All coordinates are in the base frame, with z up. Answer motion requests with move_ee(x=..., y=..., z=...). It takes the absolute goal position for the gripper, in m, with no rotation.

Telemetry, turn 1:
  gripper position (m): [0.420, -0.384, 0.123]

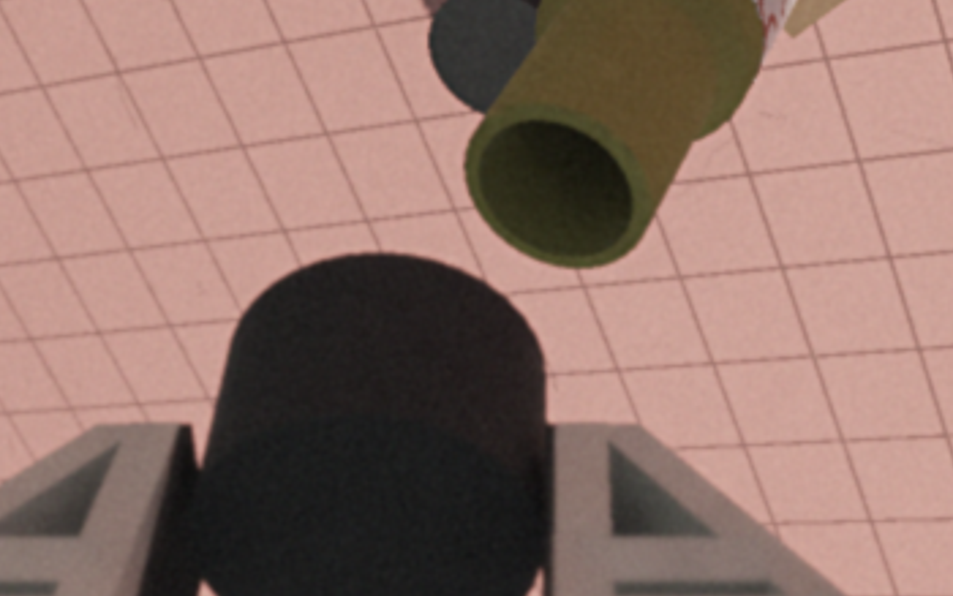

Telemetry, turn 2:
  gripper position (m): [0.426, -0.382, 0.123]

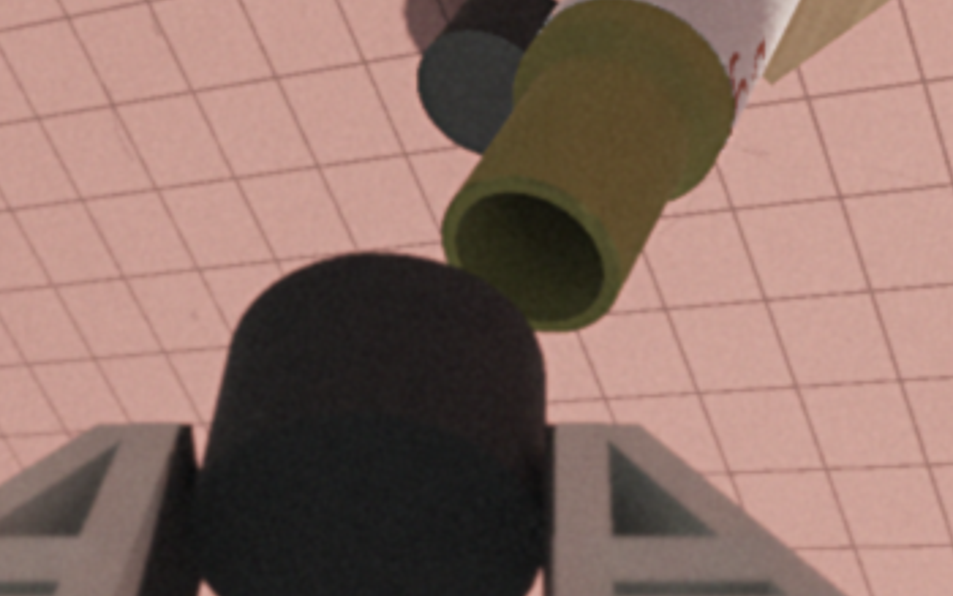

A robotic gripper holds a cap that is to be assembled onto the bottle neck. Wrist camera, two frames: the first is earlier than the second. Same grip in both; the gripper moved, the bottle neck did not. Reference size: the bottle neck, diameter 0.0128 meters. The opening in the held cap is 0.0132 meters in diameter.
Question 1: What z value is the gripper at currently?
0.123 m
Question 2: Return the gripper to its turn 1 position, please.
move_ee(x=0.420, y=-0.384, z=0.123)
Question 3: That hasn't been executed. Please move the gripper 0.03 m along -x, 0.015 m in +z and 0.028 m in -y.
move_ee(x=0.396, y=-0.410, z=0.138)
